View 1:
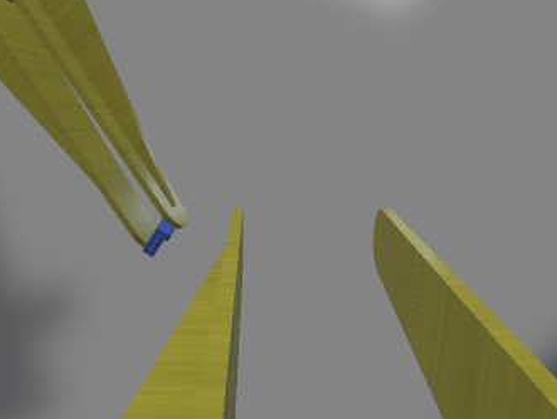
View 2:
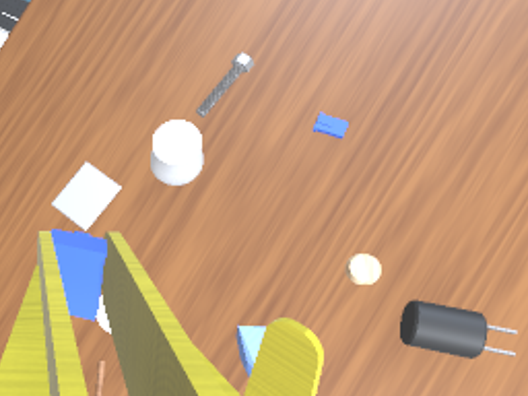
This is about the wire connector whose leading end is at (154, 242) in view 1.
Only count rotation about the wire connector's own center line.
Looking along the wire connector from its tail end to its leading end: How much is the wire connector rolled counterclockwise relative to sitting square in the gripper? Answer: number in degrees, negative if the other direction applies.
-19.7
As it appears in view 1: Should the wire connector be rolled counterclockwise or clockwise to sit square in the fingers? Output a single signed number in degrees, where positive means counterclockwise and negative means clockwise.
-19.7
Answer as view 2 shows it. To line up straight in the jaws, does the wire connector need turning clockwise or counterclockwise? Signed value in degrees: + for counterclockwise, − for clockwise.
+19.7
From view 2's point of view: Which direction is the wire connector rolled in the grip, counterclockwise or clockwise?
clockwise
